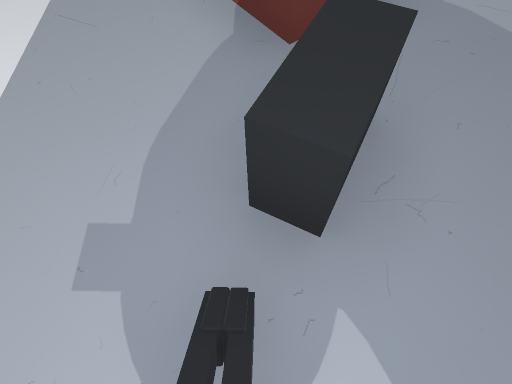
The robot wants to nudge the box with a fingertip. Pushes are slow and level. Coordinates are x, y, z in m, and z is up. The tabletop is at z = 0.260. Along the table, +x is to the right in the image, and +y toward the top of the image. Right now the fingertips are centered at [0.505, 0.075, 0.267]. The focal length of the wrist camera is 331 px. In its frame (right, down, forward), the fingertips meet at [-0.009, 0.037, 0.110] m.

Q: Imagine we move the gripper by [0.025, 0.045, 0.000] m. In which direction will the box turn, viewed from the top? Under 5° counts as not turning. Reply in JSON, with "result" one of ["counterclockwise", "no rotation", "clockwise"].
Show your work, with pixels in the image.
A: The push goes from [230, 303] to [297, 187].
In the image, it goes mostly up.
The center of mass is at [327, 115]. Projected to the push's height, it's at [319, 147].
The push's line passes through the center of mass.
Pushing up, through the center of mass, slides it with almost no turn.
Answer: {"result": "no rotation"}
